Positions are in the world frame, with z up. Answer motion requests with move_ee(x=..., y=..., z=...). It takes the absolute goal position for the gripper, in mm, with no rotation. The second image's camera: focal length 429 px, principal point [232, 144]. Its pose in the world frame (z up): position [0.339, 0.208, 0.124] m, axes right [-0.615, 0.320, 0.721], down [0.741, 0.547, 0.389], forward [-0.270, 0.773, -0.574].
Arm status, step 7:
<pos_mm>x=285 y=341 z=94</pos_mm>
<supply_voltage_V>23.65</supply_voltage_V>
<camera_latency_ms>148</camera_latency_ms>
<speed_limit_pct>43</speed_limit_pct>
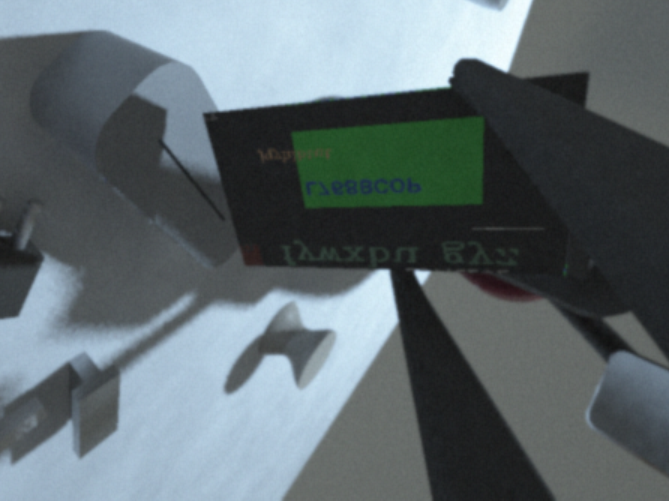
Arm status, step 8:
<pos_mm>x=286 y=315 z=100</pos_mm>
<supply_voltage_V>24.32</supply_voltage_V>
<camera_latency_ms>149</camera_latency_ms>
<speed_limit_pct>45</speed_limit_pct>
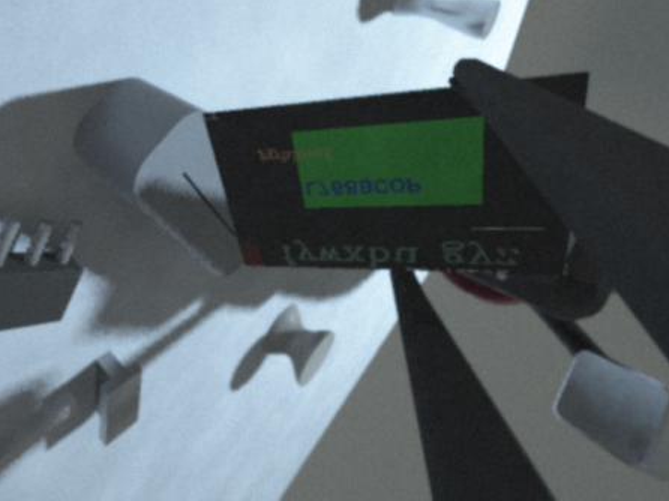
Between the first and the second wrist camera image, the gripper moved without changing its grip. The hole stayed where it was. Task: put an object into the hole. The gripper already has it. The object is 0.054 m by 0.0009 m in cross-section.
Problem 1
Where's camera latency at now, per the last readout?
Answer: 149 ms

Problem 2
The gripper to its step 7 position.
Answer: move_ee(x=285, y=341, z=94)
